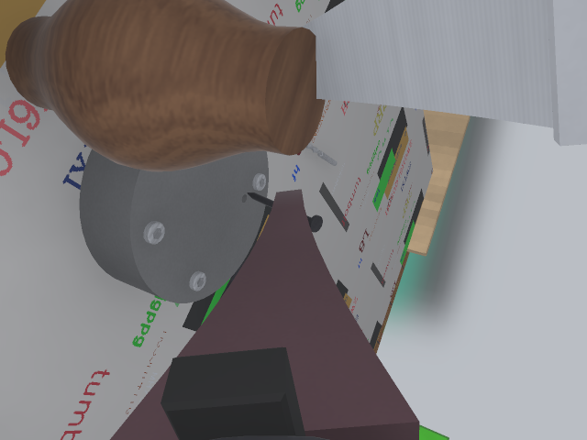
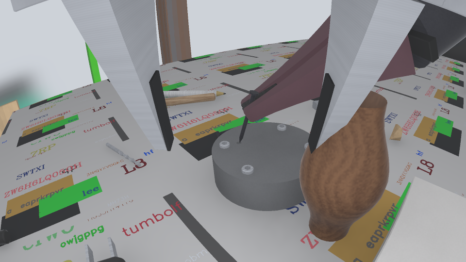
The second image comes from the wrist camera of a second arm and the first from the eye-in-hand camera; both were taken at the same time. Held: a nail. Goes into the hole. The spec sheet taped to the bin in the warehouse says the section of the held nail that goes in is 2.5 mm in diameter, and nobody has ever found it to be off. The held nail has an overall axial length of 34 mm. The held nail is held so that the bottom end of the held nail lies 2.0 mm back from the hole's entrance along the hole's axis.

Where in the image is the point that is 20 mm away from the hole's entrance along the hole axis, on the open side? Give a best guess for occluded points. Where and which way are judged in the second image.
(237, 114)

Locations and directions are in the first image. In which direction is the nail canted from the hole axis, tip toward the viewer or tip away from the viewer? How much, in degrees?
away, 14°

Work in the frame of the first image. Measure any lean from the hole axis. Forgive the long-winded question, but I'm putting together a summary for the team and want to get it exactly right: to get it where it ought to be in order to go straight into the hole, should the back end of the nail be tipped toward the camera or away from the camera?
Away

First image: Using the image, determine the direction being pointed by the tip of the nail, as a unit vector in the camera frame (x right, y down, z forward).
[-0.69, -0.31, 0.65]

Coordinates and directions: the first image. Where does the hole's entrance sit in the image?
(244, 198)

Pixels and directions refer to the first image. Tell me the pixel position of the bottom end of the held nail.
(247, 193)

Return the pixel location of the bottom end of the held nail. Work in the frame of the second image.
(239, 142)

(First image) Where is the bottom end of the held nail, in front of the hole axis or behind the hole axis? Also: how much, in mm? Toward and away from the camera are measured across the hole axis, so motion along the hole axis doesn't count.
in front, 2.0 mm

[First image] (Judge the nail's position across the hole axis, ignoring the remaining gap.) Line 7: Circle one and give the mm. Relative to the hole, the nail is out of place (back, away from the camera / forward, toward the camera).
Forward, toward the camera, 2.0 mm

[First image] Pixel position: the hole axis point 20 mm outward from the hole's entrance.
(291, 210)

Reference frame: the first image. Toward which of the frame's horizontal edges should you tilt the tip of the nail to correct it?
Toward the bottom edge

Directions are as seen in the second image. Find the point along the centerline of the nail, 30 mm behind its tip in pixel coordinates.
(252, 98)

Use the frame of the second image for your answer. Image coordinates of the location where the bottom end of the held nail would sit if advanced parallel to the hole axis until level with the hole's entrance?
(239, 145)

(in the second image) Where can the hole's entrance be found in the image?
(238, 142)

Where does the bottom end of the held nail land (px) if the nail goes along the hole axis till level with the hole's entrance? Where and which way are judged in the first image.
(242, 191)

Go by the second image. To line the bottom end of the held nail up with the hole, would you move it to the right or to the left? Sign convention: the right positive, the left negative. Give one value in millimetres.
-0.5
